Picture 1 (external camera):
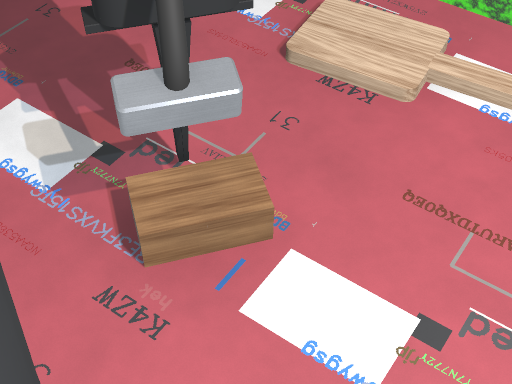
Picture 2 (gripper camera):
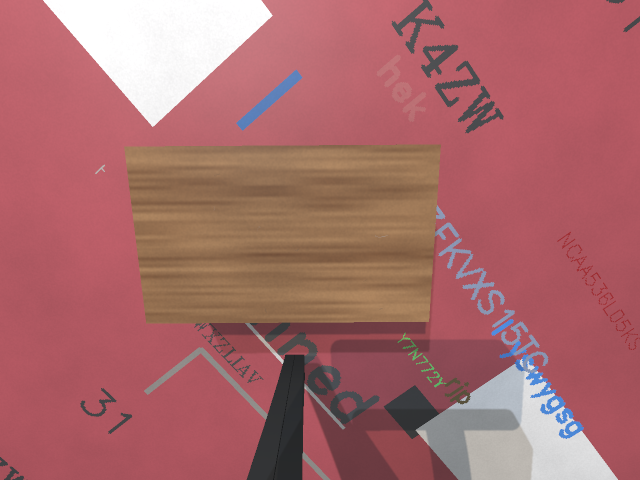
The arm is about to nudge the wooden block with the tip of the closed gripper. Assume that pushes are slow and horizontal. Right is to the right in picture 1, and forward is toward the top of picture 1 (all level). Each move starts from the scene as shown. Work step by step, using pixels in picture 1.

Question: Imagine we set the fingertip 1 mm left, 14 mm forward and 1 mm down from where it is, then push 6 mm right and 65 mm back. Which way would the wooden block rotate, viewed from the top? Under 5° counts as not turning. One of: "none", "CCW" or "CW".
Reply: Center of mass: [199, 208]
Path: [183, 145] to [184, 210]
Looking along the push, its line passes 11 mm right of the center of mass.
Pushing on the right turns it counterclockwise.
Answer: CCW

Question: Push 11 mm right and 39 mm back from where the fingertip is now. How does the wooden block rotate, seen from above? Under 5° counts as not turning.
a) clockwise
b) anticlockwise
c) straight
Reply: Center of mass: [199, 208]
Path: [182, 157] to [195, 197]
The line of the push goes through the center of mass.
That leaves almost no lever to turn it.
Answer: c

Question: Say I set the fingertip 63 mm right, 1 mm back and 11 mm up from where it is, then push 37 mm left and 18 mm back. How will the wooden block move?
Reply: Center of mass: [199, 208]
Path: [268, 147] to [216, 165]
Looking along the push, its line passes 25 mm right of the center of mass.
The fingertip meets that side 80° from head-on, so it slides along it, and the force ends up near the center of mass.
Answer: It slides along with almost no turn.

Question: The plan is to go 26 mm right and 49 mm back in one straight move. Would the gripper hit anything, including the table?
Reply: Path of the gripper's tip: [182, 157] to [215, 208]
Height above the table: 14 mm to 14 mm
After 22 mm, a finger hits the wooden block at [195, 163].
Answer: Yes.

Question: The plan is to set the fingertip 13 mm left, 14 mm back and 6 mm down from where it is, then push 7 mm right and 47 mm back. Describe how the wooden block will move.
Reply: Center of mass: [199, 208]
Path: [164, 177] to [168, 227]
Looking along the push, its line passes 23 mm right of the center of mass.
Pushing on the right turns it counterclockwise.
Answer: It slides, and turns counterclockwise by about 35° (seen from above).
